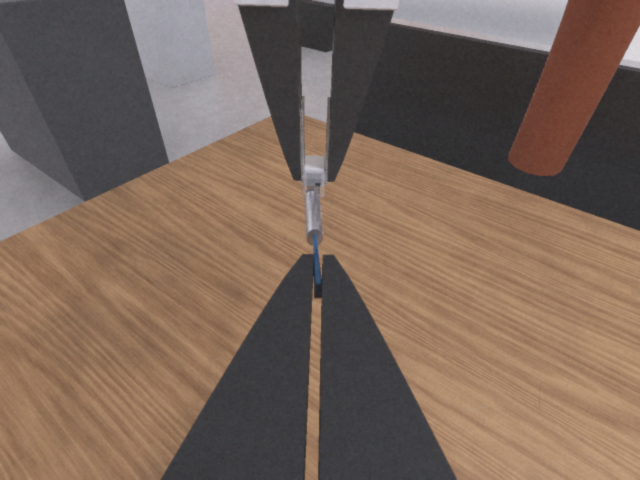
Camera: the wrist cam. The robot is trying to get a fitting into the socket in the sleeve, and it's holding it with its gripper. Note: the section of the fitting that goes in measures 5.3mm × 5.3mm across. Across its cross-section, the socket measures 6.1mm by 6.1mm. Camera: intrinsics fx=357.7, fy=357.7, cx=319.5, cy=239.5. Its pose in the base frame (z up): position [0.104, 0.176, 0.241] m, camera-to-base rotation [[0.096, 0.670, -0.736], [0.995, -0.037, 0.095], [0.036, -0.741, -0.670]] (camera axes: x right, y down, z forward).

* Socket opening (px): (313, 188)
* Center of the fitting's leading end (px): (311, 191)
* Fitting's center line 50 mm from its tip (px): (316, 268)
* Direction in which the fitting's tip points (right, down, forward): [-0.05, -0.65, 0.76]
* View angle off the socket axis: 32 degrees
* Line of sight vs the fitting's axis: 33 degrees

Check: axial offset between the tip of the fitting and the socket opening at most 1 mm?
Yes
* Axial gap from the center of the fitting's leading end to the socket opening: 1 mm
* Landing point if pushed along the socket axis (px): (311, 190)

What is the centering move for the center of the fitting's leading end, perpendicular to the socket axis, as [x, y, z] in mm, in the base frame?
[0.0, 0.8, 1.2]

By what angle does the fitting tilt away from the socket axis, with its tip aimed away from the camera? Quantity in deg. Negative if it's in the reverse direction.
0

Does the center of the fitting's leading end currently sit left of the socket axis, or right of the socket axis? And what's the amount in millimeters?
Left, 1 mm

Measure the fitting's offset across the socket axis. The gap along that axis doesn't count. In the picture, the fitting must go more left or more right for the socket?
More right

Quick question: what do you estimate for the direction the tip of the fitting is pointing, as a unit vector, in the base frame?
[-1.00, 0.04, -0.03]

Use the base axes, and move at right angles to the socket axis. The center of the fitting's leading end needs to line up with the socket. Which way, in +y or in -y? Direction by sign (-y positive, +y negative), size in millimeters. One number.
-1

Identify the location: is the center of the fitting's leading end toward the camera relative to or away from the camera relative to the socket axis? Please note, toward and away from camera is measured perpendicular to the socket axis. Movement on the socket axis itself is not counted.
Away

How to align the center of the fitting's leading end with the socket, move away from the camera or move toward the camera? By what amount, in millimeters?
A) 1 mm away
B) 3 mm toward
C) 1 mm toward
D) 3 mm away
C

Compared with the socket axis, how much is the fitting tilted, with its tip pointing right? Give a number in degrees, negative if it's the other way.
-4

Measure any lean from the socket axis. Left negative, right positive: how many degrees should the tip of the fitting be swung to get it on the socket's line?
4°
